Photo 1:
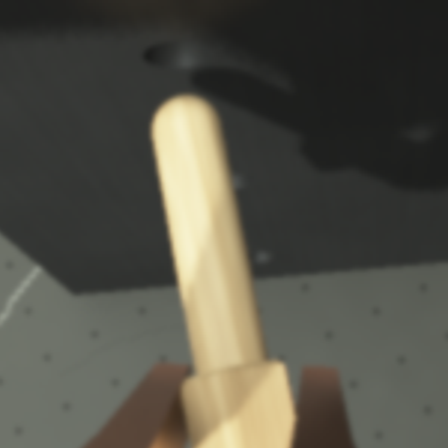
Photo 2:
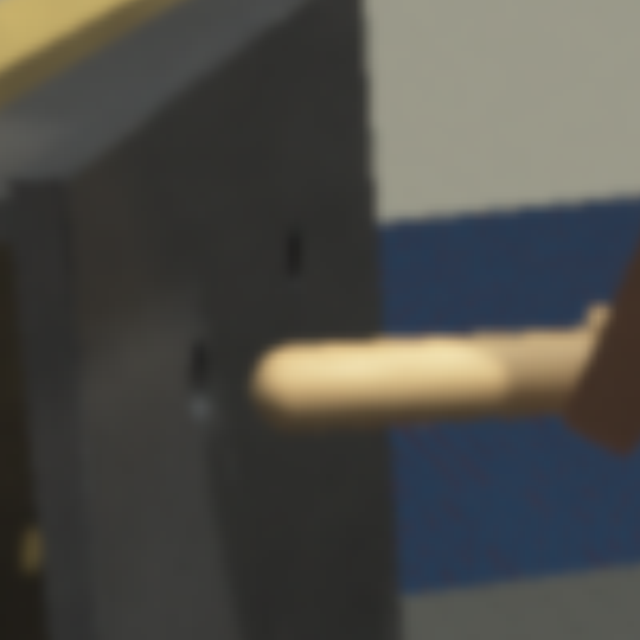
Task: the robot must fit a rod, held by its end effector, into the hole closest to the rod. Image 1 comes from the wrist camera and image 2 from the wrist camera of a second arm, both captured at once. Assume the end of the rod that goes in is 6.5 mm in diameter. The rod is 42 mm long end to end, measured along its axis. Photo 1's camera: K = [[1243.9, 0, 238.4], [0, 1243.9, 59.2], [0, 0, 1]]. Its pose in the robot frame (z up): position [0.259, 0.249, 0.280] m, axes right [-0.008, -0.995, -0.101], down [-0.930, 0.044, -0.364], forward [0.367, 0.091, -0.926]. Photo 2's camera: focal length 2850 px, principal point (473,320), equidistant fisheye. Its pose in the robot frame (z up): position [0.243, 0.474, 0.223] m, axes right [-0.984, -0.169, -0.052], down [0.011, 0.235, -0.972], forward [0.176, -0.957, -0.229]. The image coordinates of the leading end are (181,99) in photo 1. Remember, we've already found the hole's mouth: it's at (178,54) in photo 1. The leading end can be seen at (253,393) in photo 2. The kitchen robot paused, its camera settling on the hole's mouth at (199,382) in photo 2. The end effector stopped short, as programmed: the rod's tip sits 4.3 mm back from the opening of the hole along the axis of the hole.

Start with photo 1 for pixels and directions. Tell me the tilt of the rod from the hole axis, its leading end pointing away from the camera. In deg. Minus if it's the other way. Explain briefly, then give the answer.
If it were straight, the rod would be seen about 70° from end-on
It's seen about 69° from end-on
Its rear end leans 70 - 69 = 1° closer to the camera, so its leading end points farther from the camera
Answer: +1

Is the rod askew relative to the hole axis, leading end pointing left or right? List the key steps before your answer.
Leading end at (181,99)
30 mm back along its center line: (241,414)
If it were straight, that would be at (198,420)
The difference has a component of 43.2 px right
At about 11.45 px/mm, that's 43.2 / 11.45 = 3.8 mm
Its rear end leans asin(3.8 / 30) = 7° that way, so its leading end points left
Answer: Left

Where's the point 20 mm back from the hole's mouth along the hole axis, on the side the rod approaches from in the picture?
(189,257)

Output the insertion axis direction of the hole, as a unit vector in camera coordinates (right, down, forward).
[-0.07, -0.93, 0.37]

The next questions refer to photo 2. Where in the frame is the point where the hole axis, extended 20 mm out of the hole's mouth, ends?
(452,377)

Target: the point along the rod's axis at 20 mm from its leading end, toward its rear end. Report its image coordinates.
(509,377)

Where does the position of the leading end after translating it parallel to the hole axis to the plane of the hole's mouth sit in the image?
(200,394)

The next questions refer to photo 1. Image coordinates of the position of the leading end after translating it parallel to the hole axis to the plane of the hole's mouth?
(179,58)

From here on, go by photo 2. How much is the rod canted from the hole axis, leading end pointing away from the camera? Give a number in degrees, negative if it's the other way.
-7

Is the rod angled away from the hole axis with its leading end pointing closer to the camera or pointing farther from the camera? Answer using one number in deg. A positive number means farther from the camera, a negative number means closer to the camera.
-7
